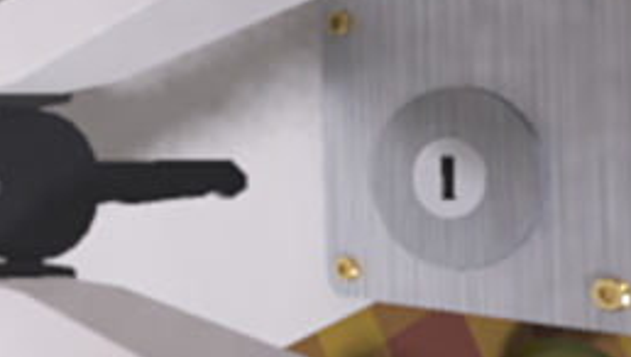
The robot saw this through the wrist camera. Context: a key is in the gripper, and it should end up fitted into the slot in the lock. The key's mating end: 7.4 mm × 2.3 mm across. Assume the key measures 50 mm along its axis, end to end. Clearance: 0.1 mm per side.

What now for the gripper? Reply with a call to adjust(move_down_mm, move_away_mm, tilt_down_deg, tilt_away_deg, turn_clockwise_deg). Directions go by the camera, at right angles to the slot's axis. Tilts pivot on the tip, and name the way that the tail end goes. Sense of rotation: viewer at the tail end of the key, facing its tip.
adjust(0.0, -0.1, 0, 0, 0)
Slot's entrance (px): [448, 178]
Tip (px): [242, 181]
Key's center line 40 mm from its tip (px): [12, 185]
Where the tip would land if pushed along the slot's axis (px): [447, 178]
